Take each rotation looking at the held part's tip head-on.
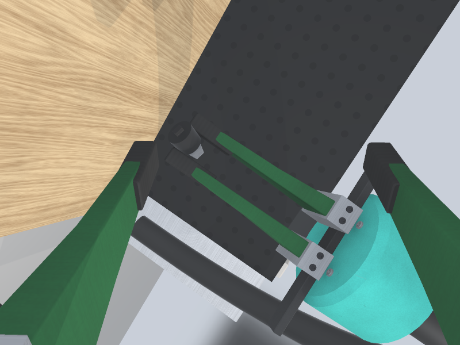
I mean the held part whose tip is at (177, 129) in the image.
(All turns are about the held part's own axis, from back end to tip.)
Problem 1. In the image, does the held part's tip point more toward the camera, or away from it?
toward
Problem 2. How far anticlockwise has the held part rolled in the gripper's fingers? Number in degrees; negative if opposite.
-13
